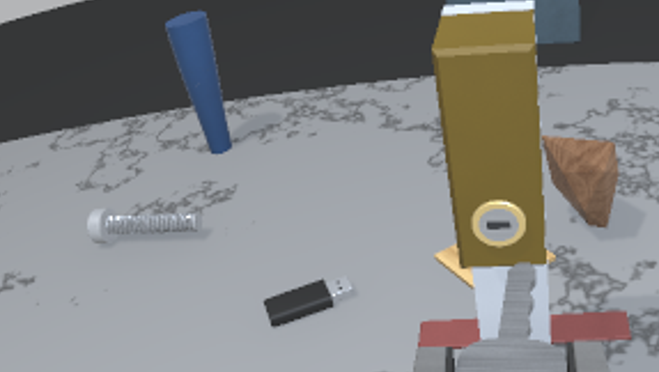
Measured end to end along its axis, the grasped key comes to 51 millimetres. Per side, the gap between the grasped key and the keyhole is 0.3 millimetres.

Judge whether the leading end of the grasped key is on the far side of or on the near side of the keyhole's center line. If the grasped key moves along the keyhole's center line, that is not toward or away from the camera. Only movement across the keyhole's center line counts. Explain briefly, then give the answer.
Tip at (524, 266), keyhole at (498, 225)
Gap along the axis ≈ 63.5 mm
Pushed straight in, it lands at (524, 137)
Its miss has a component of 88.4 px to the near side
Scale that way ≈ 2.71 px/mm
Offset = 88.4 / 2.71 = 32.6 mm
Answer: near side

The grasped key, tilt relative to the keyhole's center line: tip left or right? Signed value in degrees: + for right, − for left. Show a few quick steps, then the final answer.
Tip at (524, 266)
30 mm back along its center line: (515, 345)
If it were straight, that would be at (524, 358)
The difference has a component of 10.3 px left
At about 4.97 px/mm, that's 10.3 / 4.97 = 2.1 mm
Its rear end leans asin(2.1 / 30) = 4° that way, so its tip points right
Answer: 4

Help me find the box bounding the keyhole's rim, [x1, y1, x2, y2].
[486, 220, 510, 229]
